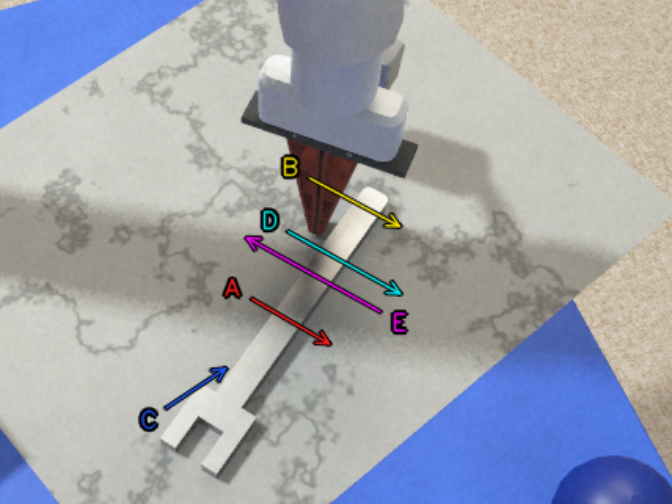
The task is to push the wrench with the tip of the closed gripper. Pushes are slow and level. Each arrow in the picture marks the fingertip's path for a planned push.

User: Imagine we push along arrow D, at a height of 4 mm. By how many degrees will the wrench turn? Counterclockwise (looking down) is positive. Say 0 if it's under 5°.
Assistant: -29
